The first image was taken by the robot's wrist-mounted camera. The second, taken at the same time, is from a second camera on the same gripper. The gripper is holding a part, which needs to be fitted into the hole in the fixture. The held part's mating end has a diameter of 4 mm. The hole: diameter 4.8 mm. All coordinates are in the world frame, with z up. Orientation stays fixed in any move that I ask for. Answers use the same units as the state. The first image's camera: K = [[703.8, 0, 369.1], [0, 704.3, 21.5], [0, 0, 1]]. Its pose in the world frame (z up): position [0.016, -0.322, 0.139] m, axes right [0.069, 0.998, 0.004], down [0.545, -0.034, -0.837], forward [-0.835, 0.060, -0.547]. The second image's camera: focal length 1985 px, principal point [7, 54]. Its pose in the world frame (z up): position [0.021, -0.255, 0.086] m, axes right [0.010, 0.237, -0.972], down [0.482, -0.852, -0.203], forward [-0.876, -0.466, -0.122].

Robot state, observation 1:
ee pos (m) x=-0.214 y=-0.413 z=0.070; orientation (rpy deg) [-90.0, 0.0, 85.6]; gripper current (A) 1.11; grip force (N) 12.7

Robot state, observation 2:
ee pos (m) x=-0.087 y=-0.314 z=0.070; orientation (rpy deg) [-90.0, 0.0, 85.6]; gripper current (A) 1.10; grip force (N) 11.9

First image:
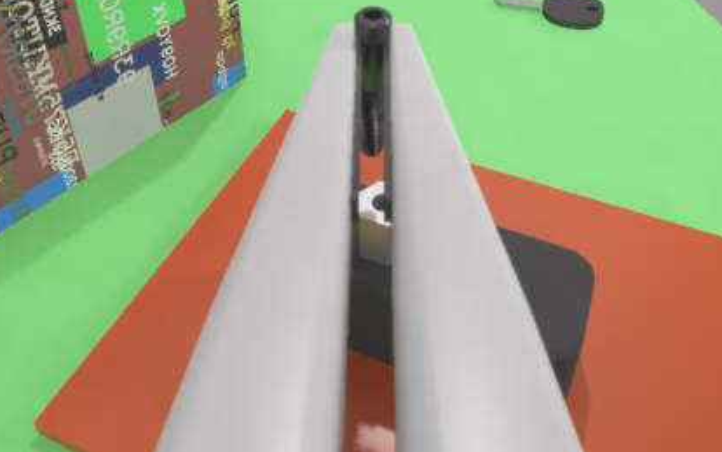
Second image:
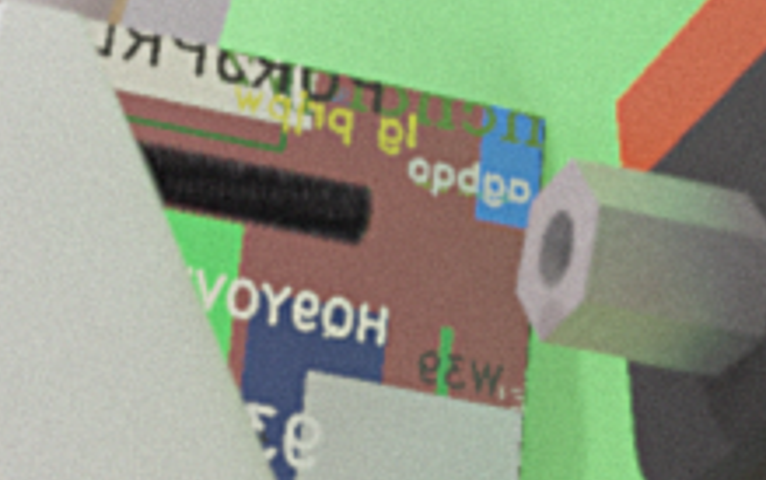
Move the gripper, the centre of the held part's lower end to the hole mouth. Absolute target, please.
x=-0.084 y=-0.312 z=0.059
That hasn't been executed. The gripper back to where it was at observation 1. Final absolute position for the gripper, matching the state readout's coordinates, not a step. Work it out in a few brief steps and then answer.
Now at x=-0.087 y=-0.314 z=0.070
Move by x=-0.127 y=-0.099 z=0.000
x: -0.087 - 0.127 = -0.214
y: -0.314 - 0.099 = -0.413
z: 0.070 + 0.000 = 0.070
Final answer: x=-0.214 y=-0.413 z=0.070
